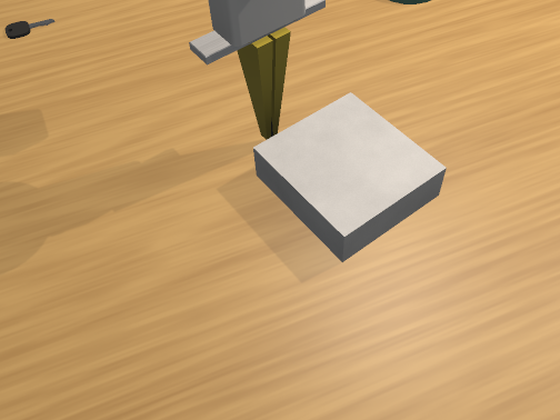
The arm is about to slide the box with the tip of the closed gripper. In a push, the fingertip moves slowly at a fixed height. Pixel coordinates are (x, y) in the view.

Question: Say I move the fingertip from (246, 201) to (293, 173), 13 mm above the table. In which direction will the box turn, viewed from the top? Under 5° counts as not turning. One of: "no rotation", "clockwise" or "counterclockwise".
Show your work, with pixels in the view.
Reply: In the view, it goes mostly right.
The center of mass is at (346, 171).
The push's line passes above the center of mass.
Pushing right, above the center of mass, turns it clockwise.
Answer: clockwise
